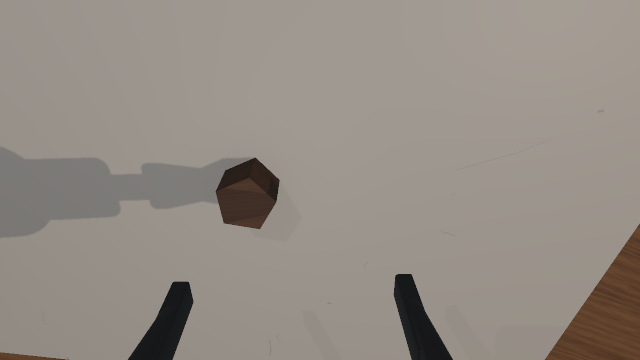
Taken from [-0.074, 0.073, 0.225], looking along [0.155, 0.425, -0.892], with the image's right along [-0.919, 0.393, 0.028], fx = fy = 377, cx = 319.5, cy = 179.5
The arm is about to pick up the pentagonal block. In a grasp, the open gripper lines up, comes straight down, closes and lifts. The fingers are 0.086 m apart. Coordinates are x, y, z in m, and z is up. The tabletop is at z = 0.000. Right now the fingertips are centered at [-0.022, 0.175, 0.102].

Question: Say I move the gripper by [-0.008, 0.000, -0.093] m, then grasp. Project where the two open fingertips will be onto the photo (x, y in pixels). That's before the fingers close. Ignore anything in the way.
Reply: [242, 183] and [376, 179]

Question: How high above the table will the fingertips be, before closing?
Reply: 0.010 m

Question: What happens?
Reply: A finger hits the pentagonal block on the way in.
